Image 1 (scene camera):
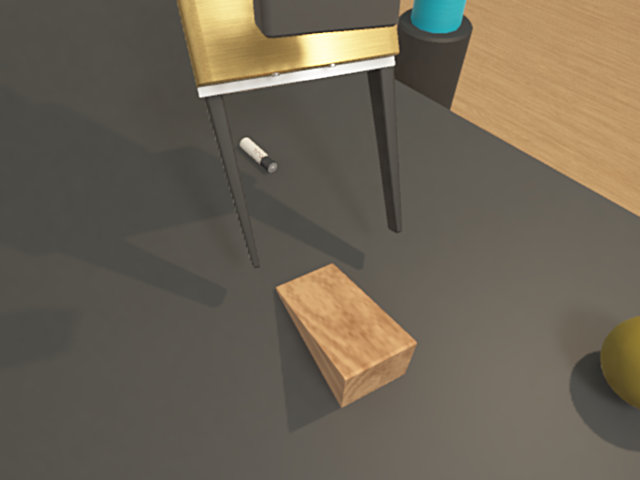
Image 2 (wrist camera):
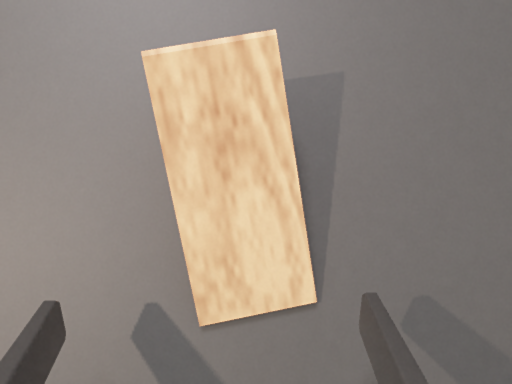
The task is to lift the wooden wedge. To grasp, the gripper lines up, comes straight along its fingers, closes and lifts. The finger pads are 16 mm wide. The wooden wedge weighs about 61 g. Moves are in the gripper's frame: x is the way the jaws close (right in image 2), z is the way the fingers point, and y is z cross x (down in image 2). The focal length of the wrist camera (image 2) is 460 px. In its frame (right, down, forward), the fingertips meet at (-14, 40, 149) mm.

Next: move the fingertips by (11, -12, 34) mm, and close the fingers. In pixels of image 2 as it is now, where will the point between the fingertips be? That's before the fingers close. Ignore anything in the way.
(245, 229)

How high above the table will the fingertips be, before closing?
12 mm

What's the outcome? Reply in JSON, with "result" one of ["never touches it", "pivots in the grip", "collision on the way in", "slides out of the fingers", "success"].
{"result": "success"}

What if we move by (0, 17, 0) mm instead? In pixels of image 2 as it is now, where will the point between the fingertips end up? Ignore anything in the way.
(215, 354)

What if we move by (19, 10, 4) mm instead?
(269, 328)

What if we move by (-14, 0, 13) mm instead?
(174, 291)

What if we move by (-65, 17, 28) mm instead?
(50, 308)

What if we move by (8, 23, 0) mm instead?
(240, 367)

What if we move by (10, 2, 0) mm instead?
(243, 318)
